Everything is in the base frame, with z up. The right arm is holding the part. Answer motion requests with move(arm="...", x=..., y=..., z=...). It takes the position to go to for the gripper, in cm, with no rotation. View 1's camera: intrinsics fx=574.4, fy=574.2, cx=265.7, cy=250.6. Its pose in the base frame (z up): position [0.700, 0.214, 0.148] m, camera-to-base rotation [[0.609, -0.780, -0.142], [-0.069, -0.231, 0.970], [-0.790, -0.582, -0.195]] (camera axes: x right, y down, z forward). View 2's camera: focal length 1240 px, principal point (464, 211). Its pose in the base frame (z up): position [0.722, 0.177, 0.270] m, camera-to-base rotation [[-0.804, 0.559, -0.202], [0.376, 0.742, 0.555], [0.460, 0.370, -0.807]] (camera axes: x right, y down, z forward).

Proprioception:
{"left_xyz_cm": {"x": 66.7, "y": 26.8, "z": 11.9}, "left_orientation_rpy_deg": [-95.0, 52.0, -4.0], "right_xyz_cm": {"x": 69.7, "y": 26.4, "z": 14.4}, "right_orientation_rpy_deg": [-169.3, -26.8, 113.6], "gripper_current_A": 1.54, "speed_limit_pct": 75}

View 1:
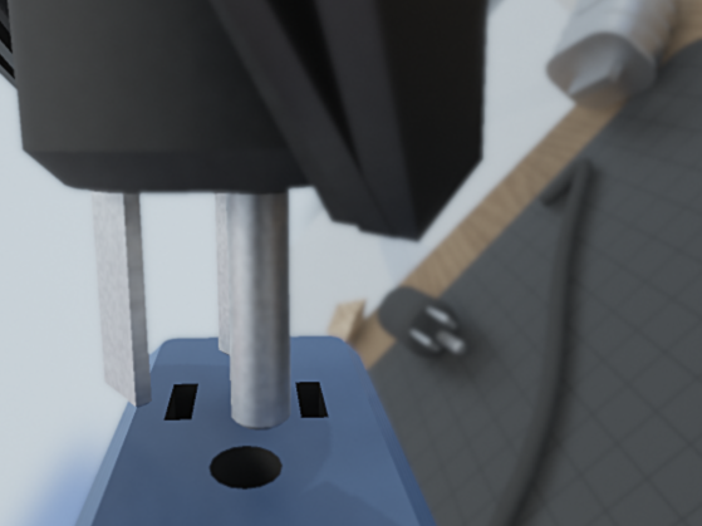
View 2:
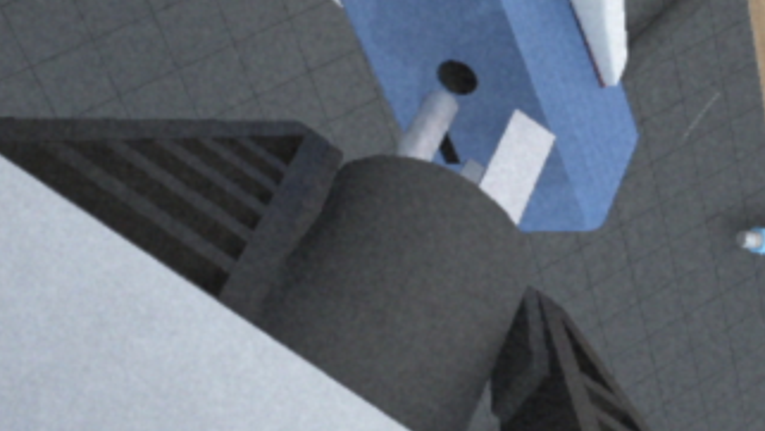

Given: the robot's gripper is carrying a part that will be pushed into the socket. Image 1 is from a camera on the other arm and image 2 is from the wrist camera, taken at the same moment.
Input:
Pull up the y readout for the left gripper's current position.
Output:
26.8
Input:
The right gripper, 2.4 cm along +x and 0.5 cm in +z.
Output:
move(arm="right", x=72.1, y=26.4, z=14.9)
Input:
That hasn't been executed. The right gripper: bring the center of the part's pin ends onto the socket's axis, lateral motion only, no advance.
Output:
move(arm="right", x=69.8, y=26.4, z=14.2)
